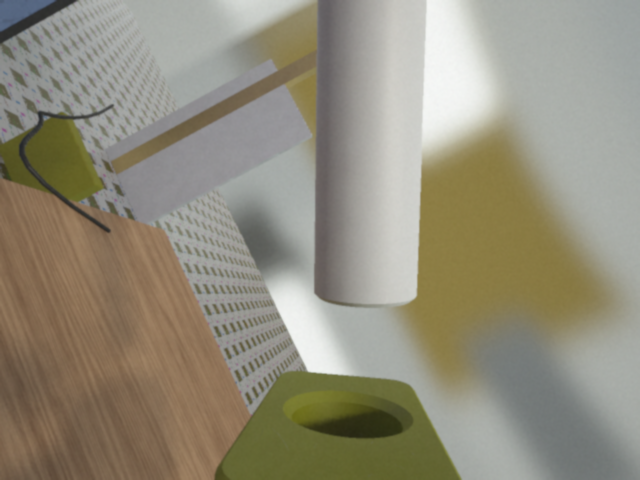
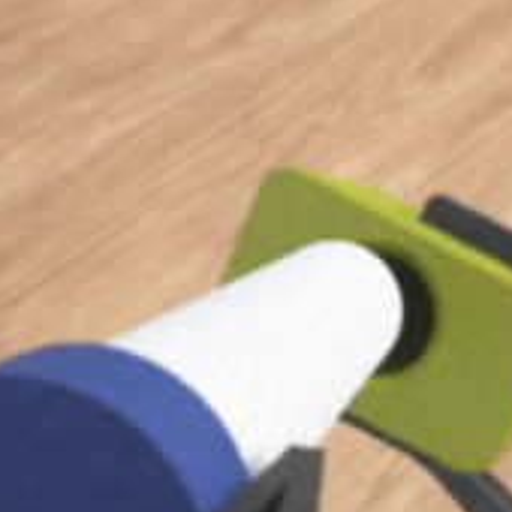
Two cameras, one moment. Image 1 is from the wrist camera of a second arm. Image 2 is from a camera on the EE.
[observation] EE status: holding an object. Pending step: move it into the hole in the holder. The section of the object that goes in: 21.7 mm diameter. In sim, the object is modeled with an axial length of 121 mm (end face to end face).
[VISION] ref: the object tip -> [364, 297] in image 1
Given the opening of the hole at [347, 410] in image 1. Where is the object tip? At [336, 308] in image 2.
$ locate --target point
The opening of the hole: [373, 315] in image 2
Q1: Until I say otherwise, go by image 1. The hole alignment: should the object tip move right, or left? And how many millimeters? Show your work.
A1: Tip at [364, 297], hole at [347, 410]
Gap along the axis ≈ 23.8 mm
Pushed straight in, it lands at [356, 410]
Its miss has a component of 8.4 px right
Scale that way ≈ 4.78 px/mm
Offset = 8.4 / 4.78 = 1.8 mm
Final answer: left, 1.8 mm

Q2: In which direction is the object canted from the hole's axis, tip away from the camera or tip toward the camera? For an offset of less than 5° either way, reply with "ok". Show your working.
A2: Tip at [364, 297]
50 mm back along its center line: [370, 53]
If it were straight, that would be at [381, 68]
The difference has a component of 17.1 px toward the camera
At about 2.45 px/mm, that's 17.1 / 2.45 = 7.0 mm
Its rear end leans asin(7.0 / 50) = 8° that way, so its tip points away from the camera
Final answer: away

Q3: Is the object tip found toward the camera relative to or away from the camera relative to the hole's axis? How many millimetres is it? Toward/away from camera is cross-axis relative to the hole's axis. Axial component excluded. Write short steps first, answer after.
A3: Image 1: tip at [364, 297], hole at [347, 410]
Image 2: tip at [336, 308], hole at [373, 315]
Let g be the gap along the axis, d the offset away from image 1's camera, and s the offset to the right in image 1
s ≈ 1.7 mm
In image 1 it looks 22.9 mm out along the axis: 0.95 g + 0.32 d = 22.9
In image 2 it looks 5.8 mm out along the axis: 0.25 g + 0.77 d - 0.58 s = 5.8
Solving: g = 23.7 mm, d = 1.1 mm
Final answer: away, 1.1 mm

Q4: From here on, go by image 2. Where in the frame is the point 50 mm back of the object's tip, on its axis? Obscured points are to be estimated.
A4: [265, 366]

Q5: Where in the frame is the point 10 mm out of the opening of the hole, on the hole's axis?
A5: [359, 317]

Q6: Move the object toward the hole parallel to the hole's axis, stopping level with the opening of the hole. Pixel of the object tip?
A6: [372, 304]

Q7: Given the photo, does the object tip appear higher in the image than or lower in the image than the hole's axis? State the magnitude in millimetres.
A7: higher, 2.0 mm

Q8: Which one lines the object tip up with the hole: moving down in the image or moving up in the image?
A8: down
